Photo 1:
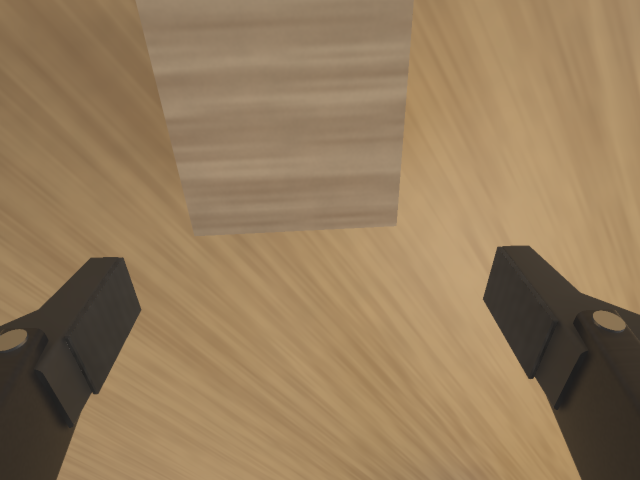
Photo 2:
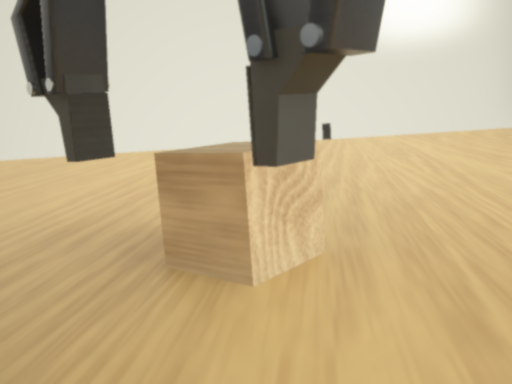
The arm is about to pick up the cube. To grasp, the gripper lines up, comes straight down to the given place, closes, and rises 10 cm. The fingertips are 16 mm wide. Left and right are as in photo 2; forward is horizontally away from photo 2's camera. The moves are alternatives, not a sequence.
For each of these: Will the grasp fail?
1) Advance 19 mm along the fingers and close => Yes
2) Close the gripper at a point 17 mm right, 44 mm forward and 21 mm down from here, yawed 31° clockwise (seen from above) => Yes
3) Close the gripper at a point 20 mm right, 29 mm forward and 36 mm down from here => No
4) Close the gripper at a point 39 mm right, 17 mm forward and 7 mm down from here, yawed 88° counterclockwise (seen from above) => No
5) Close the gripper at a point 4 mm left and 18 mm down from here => Yes
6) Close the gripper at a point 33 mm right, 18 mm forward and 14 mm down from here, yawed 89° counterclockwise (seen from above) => No
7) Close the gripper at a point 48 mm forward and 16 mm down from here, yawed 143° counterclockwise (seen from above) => Yes
